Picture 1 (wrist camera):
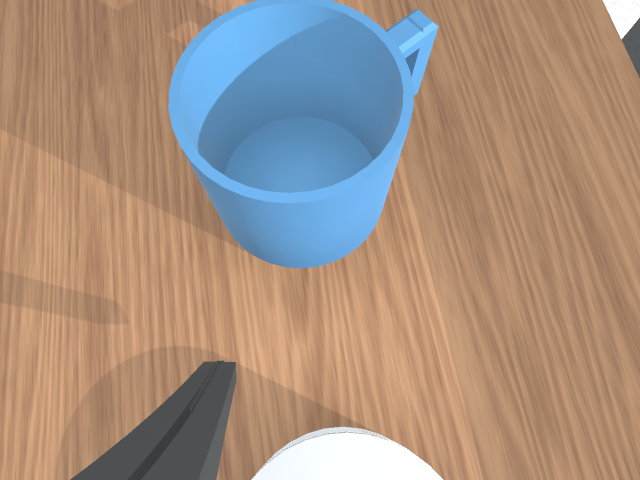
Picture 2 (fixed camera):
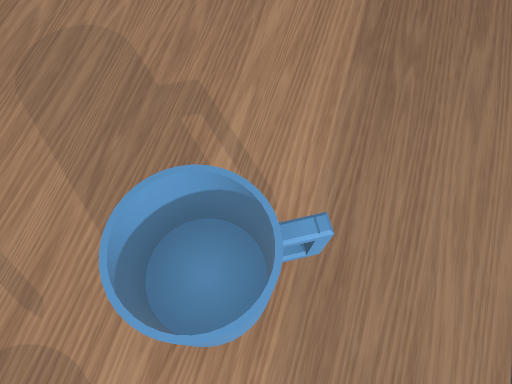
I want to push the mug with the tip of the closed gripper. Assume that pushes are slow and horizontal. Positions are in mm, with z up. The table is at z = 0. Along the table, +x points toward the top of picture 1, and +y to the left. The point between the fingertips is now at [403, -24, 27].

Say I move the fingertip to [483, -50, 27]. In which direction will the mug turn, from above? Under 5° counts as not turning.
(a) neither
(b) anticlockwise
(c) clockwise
a

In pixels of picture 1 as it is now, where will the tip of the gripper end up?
[295, 178]

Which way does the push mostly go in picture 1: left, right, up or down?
up

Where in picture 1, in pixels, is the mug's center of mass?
[308, 148]

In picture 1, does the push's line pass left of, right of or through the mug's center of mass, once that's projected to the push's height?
Through it

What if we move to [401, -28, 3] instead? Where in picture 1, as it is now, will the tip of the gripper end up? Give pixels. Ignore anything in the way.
[241, 379]

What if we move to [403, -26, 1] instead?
[237, 373]
